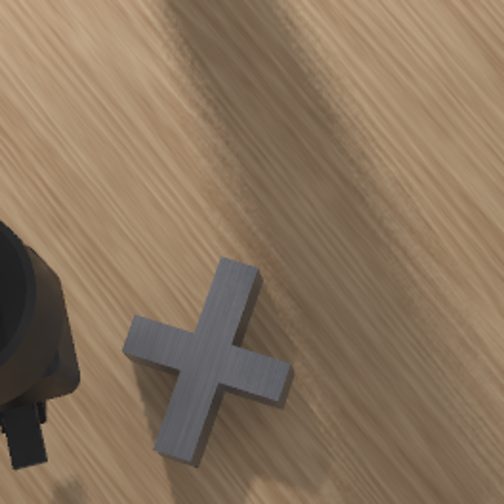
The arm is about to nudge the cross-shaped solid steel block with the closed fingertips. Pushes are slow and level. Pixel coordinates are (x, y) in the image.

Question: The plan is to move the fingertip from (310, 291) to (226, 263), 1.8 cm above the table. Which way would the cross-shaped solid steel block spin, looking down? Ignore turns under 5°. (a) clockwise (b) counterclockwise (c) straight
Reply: b
